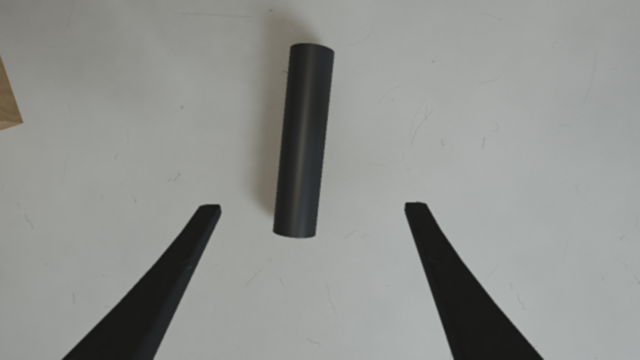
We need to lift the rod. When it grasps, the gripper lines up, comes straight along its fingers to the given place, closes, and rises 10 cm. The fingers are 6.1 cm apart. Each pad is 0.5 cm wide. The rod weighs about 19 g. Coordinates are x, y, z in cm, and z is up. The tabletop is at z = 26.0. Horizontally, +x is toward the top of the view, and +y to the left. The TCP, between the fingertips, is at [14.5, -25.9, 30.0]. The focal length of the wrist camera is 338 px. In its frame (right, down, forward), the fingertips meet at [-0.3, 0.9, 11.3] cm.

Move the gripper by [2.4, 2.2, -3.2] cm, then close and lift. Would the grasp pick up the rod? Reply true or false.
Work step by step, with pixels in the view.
Open fingertips: [193, 141] and [336, 139]
Their height above the table: 0.8 cm
Way in: clear.
The fingers overlap it by 1.3 cm from their tips.
Width at the pads: 1.8 cm
Once gripped, the pads press on it head-on.
Weight: about 19 g
Center of mass: [303, 143]
The pads can hold that.
Answer: true

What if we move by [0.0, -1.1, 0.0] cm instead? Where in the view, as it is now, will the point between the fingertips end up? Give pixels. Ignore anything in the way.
[345, 208]

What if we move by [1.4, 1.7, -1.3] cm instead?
[269, 165]
